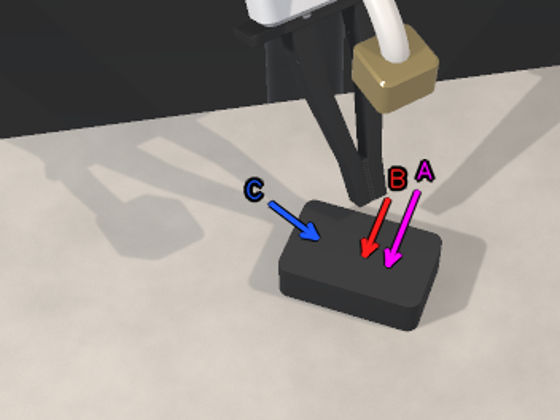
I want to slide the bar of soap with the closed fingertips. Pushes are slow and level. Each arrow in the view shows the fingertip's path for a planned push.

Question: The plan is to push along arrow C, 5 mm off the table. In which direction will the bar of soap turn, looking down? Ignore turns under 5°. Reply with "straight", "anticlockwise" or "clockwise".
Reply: straight
